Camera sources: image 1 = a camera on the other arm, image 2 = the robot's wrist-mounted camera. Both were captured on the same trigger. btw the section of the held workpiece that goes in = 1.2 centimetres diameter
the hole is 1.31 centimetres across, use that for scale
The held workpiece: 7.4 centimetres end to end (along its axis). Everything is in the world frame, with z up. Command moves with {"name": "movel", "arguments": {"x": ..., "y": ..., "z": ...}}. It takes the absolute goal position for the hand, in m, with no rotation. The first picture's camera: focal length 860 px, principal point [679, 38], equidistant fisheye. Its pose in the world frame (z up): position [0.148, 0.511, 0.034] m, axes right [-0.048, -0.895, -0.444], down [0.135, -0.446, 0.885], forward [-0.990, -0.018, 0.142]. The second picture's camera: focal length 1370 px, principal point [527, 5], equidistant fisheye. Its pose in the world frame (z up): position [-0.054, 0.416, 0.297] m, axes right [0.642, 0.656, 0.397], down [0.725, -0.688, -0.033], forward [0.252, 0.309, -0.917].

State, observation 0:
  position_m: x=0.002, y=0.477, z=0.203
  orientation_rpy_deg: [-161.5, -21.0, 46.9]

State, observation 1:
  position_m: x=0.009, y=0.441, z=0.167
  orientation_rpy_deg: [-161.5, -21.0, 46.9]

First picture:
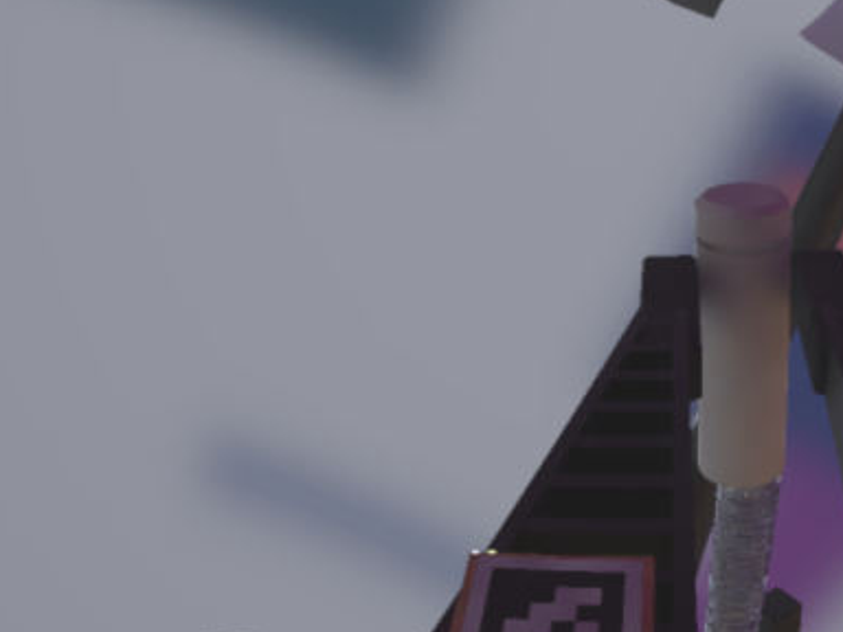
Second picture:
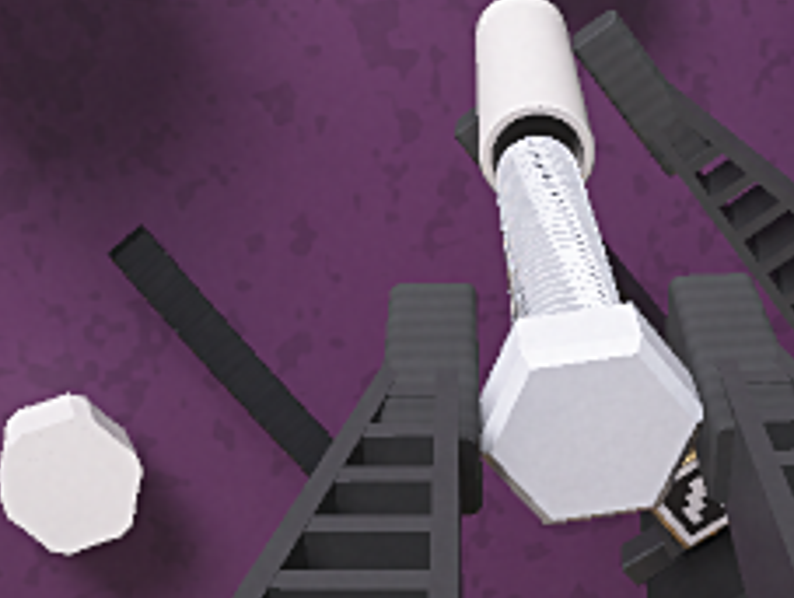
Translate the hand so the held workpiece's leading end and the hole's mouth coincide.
{"name": "movel", "arguments": {"x": 0.007, "y": 0.443, "z": 0.167}}
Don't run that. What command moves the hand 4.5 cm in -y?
{"name": "movel", "arguments": {"x": 0.009, "y": 0.396, "z": 0.167}}
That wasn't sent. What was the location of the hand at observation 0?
x=0.002, y=0.477, z=0.203
